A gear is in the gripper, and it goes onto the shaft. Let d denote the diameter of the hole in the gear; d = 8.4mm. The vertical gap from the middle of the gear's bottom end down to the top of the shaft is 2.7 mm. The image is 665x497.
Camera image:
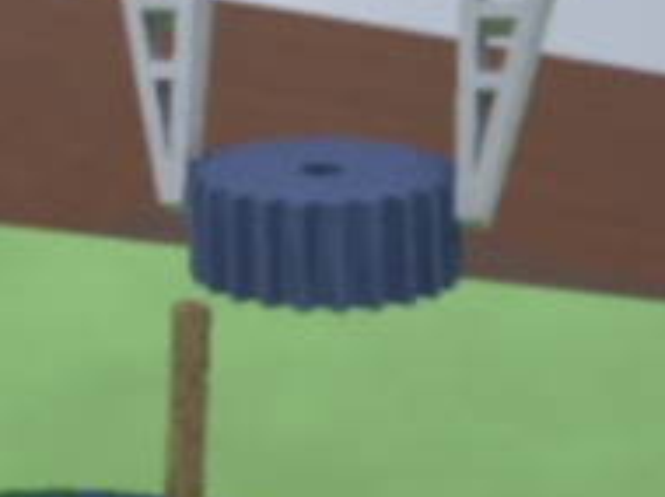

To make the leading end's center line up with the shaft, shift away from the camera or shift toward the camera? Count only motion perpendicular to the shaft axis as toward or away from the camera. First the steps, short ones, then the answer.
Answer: Leading end at (324, 272), shaft at (192, 305)
Gap along the axis ≈ 2.7 mm
Pushed straight on, it lands at (323, 285)
Its miss has a component of 30.8 px away from the camera
Scale that way ≈ 1.63 px/mm
Offset = 30.8 / 1.63 = 18.9 mm
So: Toward
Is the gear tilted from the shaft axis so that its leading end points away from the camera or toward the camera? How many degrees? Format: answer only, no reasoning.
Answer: 1° toward
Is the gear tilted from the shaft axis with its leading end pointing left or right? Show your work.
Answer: Leading end at (324, 272)
20 mm back along its center line: (320, 172)
If it were straight, that would be at (329, 172)
The difference has a component of 8.2 px left
At about 5.28 px/mm, that's 8.2 / 5.28 = 1.6 mm
Its tail end leans asin(1.6 / 20) = 5° that way, so its leading end points right
So: Right
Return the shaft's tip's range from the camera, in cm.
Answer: 51.9 cm
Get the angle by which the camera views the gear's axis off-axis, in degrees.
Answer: 73
